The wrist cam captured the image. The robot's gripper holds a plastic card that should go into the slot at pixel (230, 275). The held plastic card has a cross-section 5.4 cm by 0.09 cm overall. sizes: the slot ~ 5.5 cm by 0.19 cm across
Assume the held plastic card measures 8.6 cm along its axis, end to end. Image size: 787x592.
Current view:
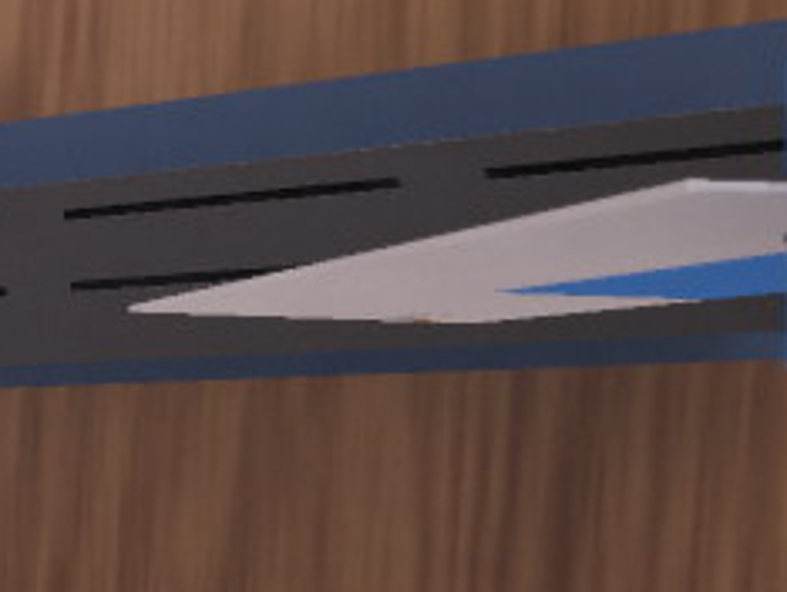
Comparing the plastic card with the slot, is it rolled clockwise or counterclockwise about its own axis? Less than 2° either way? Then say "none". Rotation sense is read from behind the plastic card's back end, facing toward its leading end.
clockwise

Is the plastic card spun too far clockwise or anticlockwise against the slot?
clockwise

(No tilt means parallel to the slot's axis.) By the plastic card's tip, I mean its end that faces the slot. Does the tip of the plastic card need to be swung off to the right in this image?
Yes.

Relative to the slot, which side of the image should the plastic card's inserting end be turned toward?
Right

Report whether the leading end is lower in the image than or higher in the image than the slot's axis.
lower

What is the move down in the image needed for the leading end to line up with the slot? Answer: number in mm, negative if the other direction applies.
-4.3

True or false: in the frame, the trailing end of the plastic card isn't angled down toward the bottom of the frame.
True

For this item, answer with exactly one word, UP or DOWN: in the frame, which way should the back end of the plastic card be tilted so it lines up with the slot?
DOWN

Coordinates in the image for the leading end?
(297, 314)

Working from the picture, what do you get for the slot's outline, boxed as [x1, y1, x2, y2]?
[73, 257, 406, 291]

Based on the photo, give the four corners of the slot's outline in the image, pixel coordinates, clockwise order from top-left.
(73, 282), (405, 257), (406, 268), (74, 291)

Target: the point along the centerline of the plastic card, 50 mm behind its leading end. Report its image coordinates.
(592, 272)

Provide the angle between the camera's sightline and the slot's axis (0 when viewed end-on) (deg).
13°

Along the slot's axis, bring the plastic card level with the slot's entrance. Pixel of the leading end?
(263, 299)

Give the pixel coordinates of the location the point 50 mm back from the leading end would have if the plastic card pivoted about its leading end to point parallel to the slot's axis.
(438, 378)
